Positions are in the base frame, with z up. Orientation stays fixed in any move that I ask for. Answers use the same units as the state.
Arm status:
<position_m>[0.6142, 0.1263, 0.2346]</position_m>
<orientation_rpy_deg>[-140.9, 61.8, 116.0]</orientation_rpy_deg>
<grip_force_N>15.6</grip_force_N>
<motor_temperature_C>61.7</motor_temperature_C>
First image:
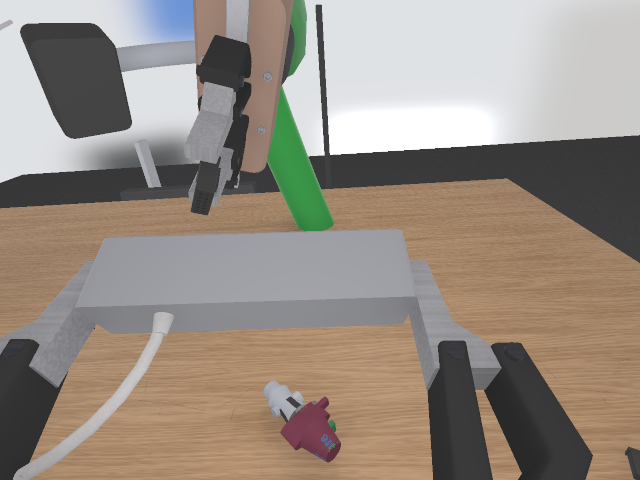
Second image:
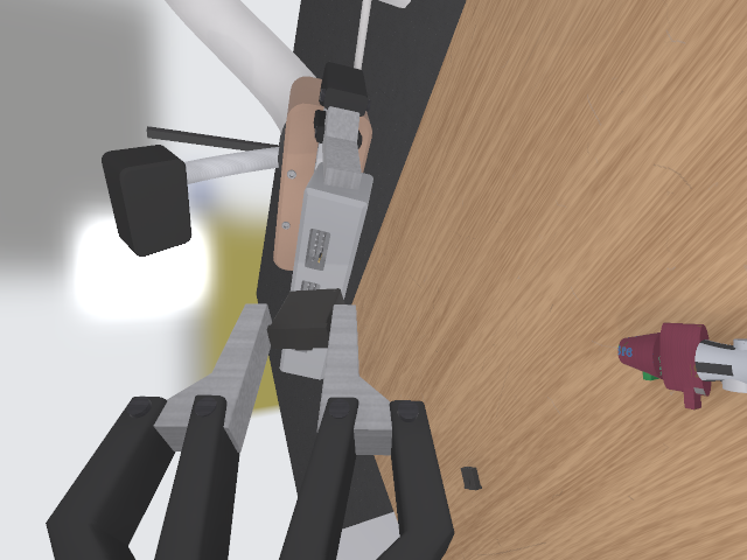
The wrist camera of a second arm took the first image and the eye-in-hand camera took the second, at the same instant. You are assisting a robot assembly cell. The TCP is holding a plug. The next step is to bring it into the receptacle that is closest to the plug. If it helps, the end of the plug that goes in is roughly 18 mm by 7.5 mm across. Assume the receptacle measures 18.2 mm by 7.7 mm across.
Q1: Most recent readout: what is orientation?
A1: [-140.9, 61.8, 116.0]

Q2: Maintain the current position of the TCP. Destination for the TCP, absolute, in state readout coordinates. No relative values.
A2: [0.6142, 0.1263, 0.2346]
